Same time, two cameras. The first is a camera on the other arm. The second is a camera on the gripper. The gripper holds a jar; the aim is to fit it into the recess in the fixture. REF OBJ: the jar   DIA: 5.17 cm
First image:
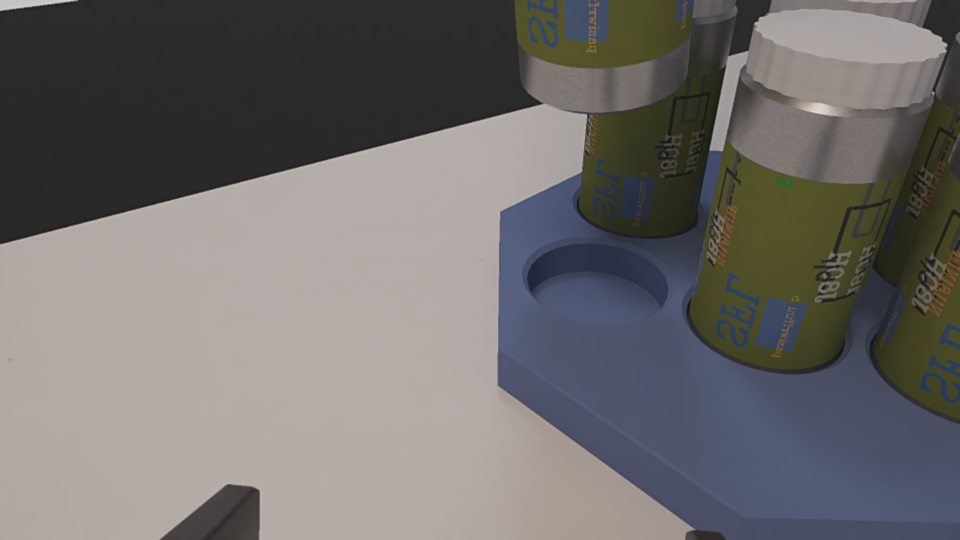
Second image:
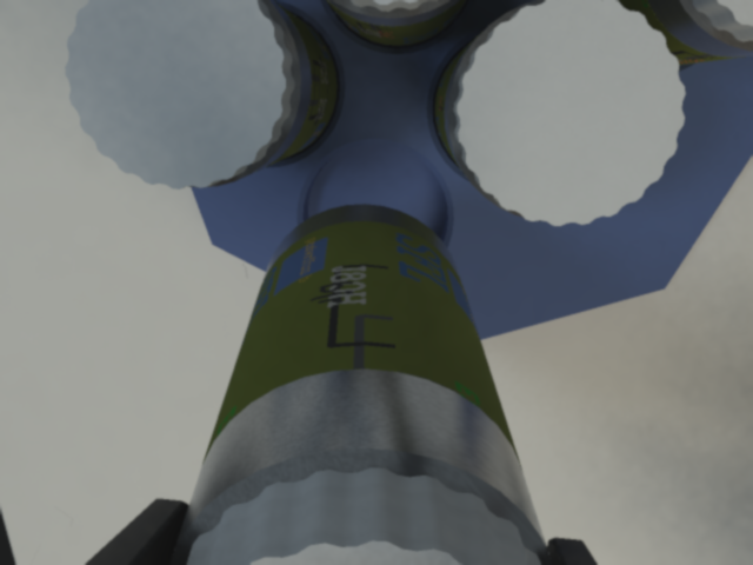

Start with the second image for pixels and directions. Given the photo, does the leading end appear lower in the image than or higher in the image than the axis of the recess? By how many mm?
lower, 7.7 mm

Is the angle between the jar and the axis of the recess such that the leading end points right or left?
left

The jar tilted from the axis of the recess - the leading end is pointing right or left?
left

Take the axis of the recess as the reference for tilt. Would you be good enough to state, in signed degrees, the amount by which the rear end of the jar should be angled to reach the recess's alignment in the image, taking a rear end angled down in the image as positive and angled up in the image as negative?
-8.7°
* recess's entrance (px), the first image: [597, 277]
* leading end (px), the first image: [602, 75]
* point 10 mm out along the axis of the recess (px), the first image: [600, 255]
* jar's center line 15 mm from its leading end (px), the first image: [602, 30]
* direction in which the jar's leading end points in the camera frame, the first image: [0.11, 0.74, 0.66]
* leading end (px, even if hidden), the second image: [362, 296]
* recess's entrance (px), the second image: [375, 218]
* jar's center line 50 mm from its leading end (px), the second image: [362, 398]
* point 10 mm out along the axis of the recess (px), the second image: [373, 223]
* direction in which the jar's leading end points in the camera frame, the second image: [-0.02, -0.39, 0.92]
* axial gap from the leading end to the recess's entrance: 80.3 mm
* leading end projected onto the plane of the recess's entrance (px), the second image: [376, 239]
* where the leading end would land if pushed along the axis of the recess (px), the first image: [581, 282]

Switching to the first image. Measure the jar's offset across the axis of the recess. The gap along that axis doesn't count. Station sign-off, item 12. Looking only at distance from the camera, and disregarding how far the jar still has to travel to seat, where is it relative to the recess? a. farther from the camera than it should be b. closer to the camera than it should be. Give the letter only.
b

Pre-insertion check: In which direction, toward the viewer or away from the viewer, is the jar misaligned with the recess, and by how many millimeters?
Toward the viewer, 4.9 mm

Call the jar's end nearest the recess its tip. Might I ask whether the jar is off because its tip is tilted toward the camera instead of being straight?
No
